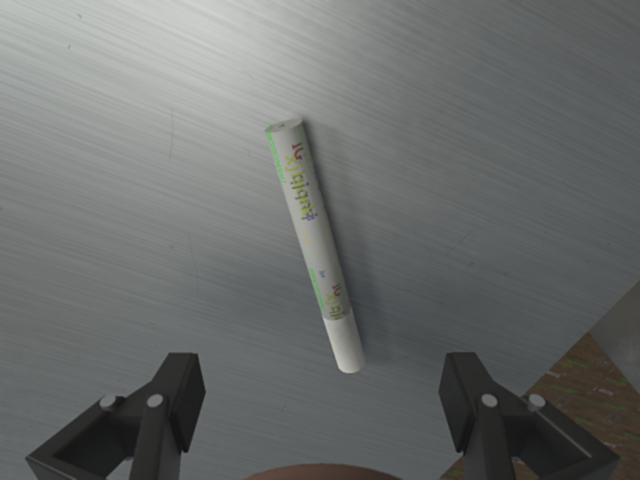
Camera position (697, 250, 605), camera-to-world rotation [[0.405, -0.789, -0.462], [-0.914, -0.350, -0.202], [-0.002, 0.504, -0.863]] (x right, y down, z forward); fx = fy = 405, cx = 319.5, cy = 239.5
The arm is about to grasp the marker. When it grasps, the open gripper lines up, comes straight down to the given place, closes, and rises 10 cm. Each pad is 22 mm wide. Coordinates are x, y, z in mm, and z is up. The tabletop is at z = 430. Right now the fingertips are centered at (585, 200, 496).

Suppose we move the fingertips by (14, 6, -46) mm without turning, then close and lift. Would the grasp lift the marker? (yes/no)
no
